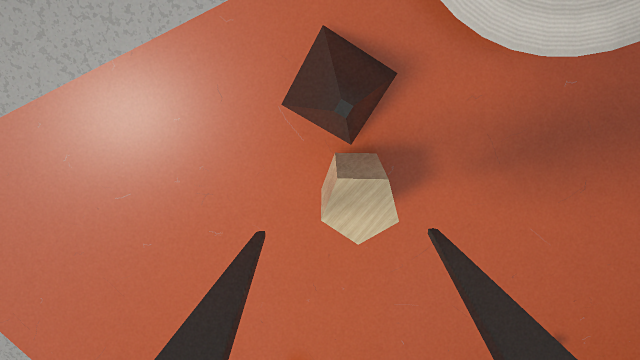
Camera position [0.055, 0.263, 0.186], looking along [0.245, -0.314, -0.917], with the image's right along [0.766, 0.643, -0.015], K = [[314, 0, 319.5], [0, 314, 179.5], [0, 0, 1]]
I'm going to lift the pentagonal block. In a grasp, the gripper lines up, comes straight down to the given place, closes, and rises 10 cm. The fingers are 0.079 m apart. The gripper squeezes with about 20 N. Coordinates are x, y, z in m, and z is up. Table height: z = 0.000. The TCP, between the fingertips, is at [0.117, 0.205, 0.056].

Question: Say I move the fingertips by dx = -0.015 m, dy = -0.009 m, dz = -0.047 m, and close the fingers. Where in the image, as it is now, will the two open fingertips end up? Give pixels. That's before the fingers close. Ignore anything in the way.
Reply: [250, 188] and [377, 186]

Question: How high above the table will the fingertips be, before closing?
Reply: 0.009 m

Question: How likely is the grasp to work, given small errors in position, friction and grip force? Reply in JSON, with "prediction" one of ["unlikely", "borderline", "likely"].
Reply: {"prediction": "unlikely"}

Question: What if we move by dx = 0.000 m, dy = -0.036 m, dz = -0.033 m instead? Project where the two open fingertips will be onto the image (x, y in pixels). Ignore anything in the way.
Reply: [241, 240] and [368, 239]

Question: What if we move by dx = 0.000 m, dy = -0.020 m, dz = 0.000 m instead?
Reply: [242, 259] and [398, 257]

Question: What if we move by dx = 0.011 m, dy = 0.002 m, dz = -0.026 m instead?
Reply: [290, 217] and [430, 215]

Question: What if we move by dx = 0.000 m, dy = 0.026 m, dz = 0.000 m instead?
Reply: [297, 198] and [469, 195]
